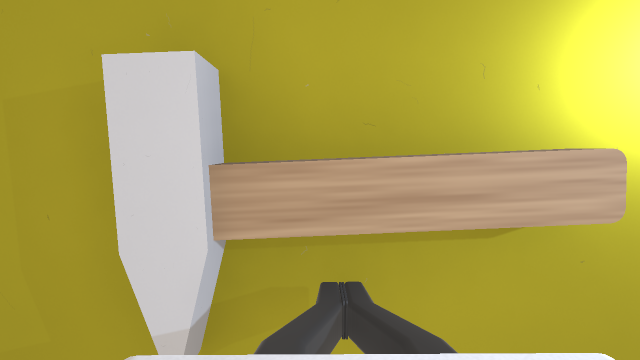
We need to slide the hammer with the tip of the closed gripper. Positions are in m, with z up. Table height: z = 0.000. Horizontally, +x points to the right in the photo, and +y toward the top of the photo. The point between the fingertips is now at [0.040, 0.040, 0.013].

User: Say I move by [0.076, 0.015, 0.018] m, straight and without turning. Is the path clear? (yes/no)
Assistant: yes
